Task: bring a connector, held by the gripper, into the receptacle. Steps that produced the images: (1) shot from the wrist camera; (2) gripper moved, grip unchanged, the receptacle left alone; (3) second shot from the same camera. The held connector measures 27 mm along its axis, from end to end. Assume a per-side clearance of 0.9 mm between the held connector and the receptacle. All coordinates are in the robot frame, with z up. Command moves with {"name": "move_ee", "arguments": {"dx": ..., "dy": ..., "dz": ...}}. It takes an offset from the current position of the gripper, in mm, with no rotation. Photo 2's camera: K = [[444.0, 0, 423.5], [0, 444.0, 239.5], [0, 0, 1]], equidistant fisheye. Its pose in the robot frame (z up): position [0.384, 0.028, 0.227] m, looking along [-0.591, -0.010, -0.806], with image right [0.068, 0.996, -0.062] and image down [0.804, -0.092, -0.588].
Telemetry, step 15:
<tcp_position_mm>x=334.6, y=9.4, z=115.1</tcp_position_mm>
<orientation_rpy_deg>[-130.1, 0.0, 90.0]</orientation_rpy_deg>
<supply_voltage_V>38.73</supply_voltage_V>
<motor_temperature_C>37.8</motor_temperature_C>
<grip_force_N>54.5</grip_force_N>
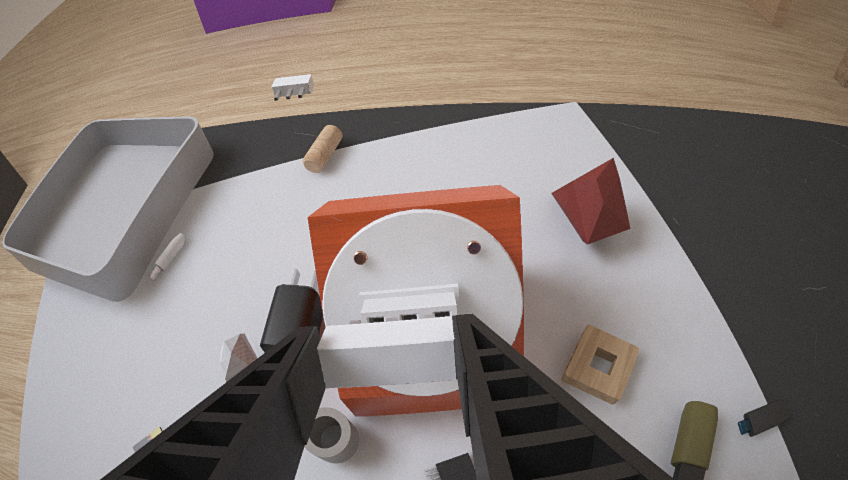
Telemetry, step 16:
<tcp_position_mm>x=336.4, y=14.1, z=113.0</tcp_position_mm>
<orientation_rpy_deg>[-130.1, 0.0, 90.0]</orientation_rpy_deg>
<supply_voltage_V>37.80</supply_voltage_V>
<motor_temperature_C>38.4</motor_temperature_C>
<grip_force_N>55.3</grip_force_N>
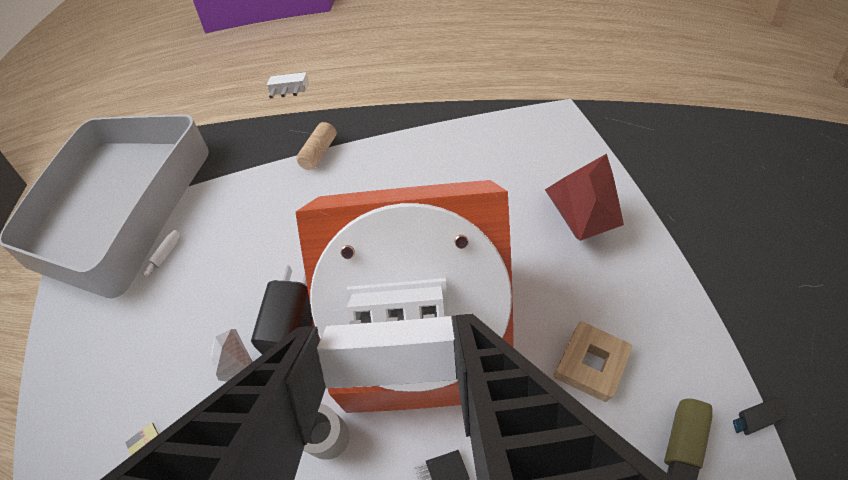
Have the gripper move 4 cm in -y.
{"name": "move_ee", "arguments": {"dx": 0.0, "dy": -40.0, "dz": 0.0}}
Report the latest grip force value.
55.3 N
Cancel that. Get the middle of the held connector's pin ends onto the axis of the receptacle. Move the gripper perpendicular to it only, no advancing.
{"name": "move_ee", "arguments": {"dx": 3.0, "dy": -0.1, "dz": -3.6}}
